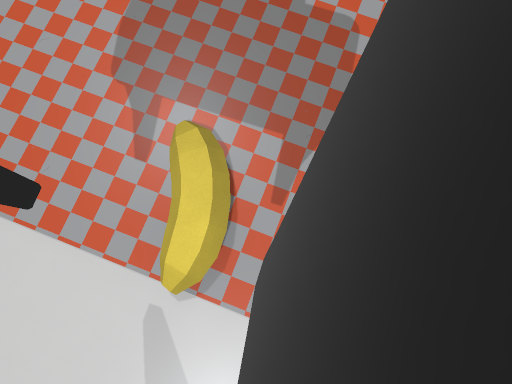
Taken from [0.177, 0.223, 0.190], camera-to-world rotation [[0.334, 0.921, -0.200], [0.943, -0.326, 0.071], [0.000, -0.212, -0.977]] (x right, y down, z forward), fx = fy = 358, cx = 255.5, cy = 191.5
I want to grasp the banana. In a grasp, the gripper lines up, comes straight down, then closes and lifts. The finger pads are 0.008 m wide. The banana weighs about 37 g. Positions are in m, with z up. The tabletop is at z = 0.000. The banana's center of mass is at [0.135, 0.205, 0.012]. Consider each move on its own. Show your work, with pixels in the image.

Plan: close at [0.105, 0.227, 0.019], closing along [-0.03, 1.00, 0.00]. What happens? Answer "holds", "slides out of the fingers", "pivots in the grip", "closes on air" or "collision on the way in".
Open fingertips: [151, 152] and [280, 105]
Their height above the table: 0.019 m
Way in: clear.
The fingers overlap it by 0.005 m from their tips.
They meet a corner or a slope.
That's too steep for friction to hold.
Answer: slides out of the fingers

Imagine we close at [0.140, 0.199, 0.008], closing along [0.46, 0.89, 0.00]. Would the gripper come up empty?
Open fingertips: [121, 205] and [255, 224]
Their height above the table: 0.008 m
Way in: clear.
The fingers overlap it by 0.018 m from their tips.
Width at the pads: 0.030 m
Once gripped, the pads press on it head-on.
Weight: about 37 g
Center of mass: [195, 201], 0.009 m horizontally from the middle of where it's gripped
The pads can hold that.
Answer: No.
